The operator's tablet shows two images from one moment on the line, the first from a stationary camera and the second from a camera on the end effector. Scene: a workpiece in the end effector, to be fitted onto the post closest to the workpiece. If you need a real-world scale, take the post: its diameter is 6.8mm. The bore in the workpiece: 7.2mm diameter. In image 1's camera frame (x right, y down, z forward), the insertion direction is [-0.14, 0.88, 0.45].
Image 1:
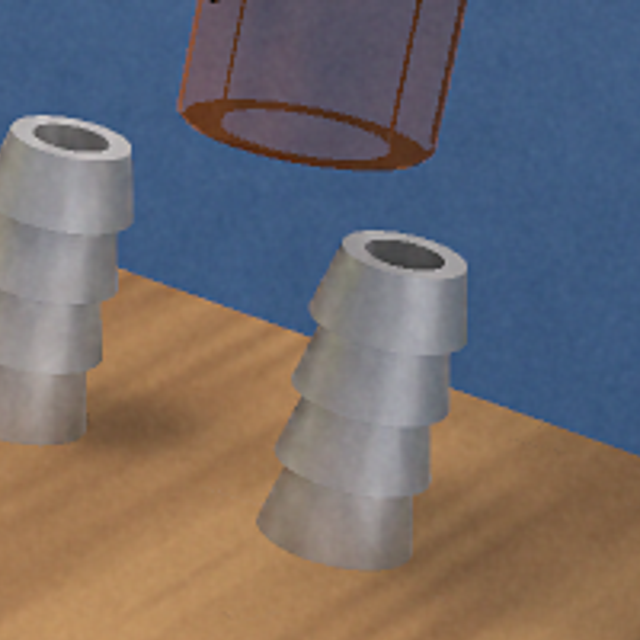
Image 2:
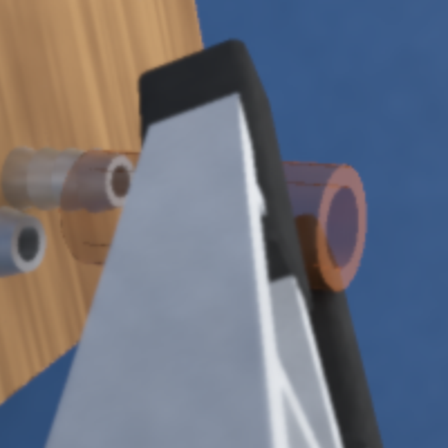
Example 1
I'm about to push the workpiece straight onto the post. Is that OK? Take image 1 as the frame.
Not yet. Swing the workpiece's rear end 4° nearer to the camera, pivoting on its leading end. Shift the workpiece 0.005 m to the right. Then guide it straight on.
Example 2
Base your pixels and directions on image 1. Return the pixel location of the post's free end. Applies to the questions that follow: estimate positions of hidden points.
(404, 254)
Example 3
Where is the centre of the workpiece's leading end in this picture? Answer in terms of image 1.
(304, 134)
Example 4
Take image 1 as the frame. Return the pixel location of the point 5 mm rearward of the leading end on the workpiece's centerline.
(328, 17)
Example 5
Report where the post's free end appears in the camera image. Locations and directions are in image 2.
(28, 243)
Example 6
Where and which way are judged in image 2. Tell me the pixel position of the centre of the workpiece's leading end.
(89, 206)
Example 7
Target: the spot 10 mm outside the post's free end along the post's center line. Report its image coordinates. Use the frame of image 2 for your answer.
(115, 249)
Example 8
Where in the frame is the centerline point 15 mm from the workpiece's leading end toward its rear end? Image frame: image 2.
(232, 218)
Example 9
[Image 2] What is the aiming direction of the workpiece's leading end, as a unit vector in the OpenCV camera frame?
[-0.85, -0.05, 0.53]
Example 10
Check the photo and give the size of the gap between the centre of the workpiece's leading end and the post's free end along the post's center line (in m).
0.004
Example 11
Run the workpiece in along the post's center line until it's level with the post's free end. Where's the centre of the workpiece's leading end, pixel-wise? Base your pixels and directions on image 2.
(53, 204)
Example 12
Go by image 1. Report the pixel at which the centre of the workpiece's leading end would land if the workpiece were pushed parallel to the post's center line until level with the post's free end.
(281, 229)
